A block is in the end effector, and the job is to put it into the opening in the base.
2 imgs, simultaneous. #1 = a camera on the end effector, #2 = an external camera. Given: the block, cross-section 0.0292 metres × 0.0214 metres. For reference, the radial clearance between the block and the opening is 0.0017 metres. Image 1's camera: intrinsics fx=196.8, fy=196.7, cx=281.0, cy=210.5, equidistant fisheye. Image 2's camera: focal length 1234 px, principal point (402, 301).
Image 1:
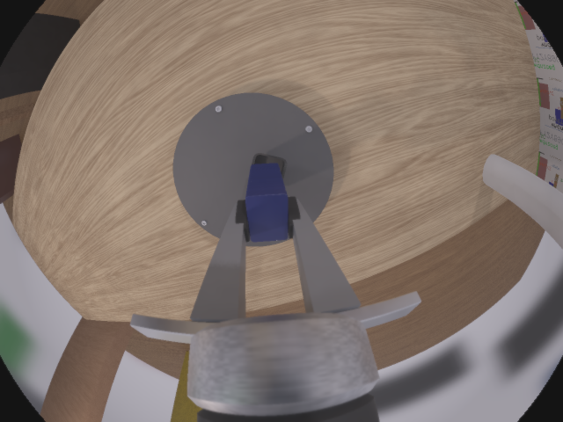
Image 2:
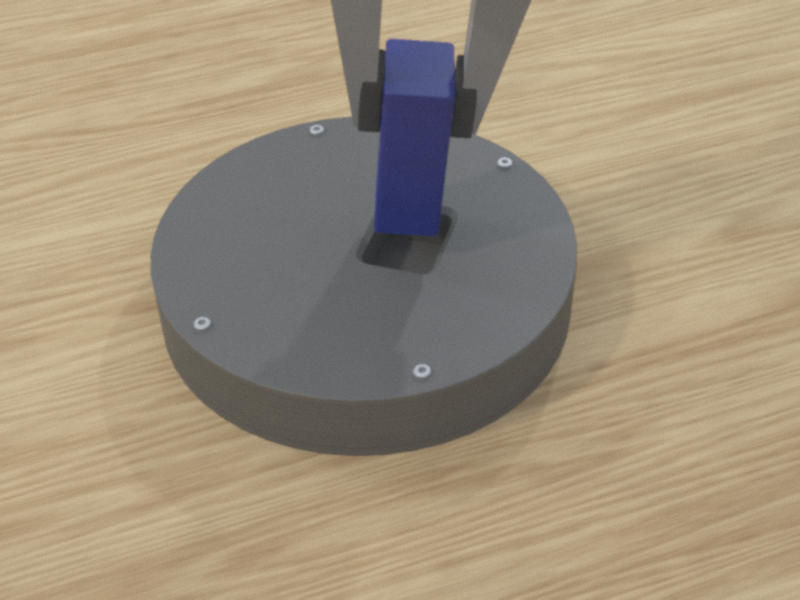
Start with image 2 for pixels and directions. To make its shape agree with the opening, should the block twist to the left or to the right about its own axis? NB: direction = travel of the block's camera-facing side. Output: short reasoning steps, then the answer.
Across its tip, its midline runs from (375, 203) to (438, 207)
Matched to the opening, that would run from (376, 197) to (437, 213)
So it's rolled about 16° to the right
So: left
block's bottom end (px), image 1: (265, 181)
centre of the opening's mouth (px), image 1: (266, 175)
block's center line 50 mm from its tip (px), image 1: (267, 214)
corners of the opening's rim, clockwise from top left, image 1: (256, 154), (285, 161), (276, 196), (248, 189)
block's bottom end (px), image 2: (406, 205)
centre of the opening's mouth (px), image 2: (407, 234)
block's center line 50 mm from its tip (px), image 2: (418, 82)
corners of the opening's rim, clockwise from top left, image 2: (387, 199), (454, 211), (429, 272), (358, 258)
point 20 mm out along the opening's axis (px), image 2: (407, 189)
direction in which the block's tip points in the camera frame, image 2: [-0.07, 0.70, 0.71]
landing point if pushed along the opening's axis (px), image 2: (407, 234)
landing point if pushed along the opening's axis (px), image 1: (266, 176)
